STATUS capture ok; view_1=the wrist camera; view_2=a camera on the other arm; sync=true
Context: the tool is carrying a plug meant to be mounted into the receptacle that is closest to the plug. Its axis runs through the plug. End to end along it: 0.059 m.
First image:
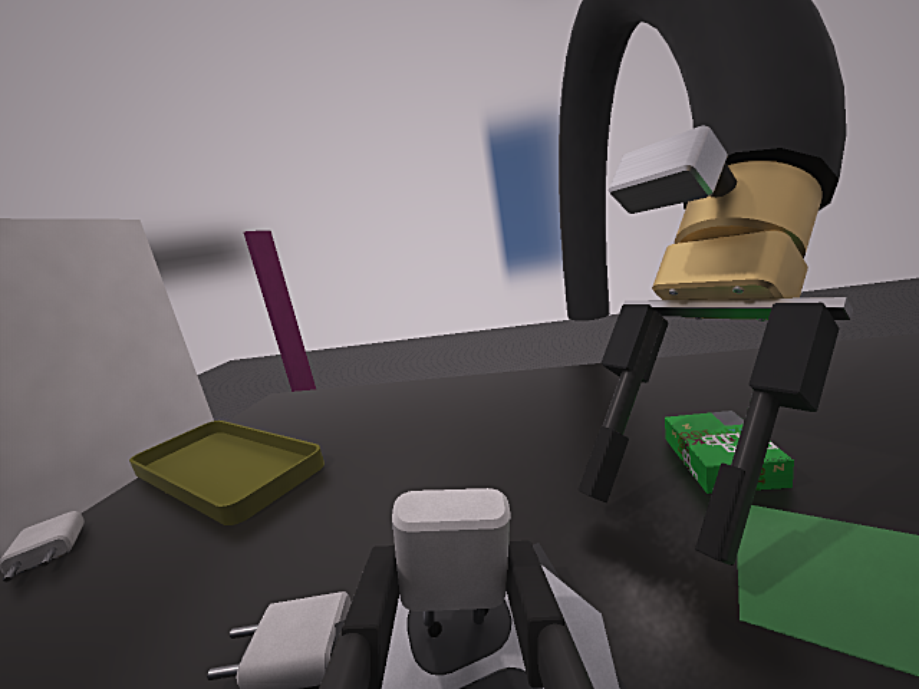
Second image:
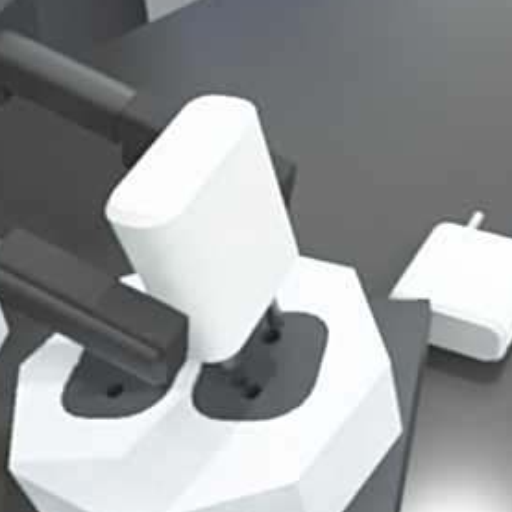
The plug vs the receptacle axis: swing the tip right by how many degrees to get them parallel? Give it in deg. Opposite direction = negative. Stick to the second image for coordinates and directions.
-3

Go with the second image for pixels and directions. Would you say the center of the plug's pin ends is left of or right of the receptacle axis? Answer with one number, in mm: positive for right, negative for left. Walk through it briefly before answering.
Tip at (259, 353), receptacle at (260, 362)
Gap along the axis ≈ 1.3 mm
Pushed straight in, it lands at (261, 357)
Its miss has a component of 1.9 px right
Scale that way ≈ 4.1 px/mm
Offset = 1.9 / 4.1 = 0.5 mm
Final answer: +0.5

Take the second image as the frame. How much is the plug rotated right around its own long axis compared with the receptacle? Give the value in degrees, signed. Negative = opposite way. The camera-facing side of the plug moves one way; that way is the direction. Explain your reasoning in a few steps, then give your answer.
Across its tip, its midline runs from (236, 389) to (281, 319)
Matched to the receptacle, that would run from (249, 390) to (269, 318)
So it's rolled about 16° left
Final answer: -16

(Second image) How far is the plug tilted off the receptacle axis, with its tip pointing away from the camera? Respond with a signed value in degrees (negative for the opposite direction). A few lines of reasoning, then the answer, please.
If it were straight, the plug would be seen about 50° from end-on
It's seen about 44° from end-on
Its tail end leans 50 - 44 = 6° toward the camera, so its tip points away from the camera
Final answer: +6

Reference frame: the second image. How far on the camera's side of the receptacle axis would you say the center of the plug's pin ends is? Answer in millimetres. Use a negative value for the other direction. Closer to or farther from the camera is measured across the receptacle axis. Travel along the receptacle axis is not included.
-1.9
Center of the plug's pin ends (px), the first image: (453, 620)
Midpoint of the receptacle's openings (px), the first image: (458, 619)
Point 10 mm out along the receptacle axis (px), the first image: (455, 603)
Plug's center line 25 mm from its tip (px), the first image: (452, 575)
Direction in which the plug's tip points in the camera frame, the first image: [0.01, 0.92, 0.40]
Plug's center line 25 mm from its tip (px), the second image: (230, 279)
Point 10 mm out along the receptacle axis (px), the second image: (250, 331)
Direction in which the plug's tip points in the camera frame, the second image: [0.25, 0.59, 0.77]
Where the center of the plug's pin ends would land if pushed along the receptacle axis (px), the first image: (454, 622)

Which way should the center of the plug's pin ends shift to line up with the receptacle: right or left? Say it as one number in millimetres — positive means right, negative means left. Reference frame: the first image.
+1.9

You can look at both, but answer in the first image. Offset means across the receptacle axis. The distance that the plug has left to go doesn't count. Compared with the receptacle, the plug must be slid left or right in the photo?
Right
